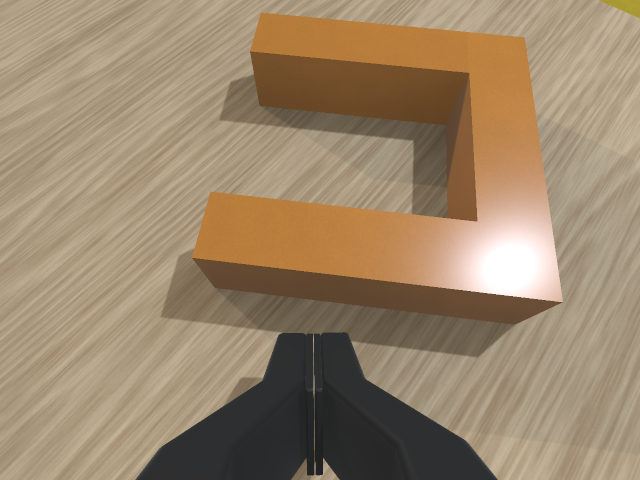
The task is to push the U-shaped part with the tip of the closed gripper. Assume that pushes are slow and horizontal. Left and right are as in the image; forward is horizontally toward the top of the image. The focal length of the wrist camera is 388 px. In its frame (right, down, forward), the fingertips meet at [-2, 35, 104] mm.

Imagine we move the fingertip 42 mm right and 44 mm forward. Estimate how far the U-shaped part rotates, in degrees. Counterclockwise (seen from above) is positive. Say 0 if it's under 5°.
15

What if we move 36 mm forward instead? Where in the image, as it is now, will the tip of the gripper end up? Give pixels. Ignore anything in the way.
[314, 247]

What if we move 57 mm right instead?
[527, 370]

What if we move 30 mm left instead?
[202, 369]

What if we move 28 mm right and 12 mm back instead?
[422, 421]
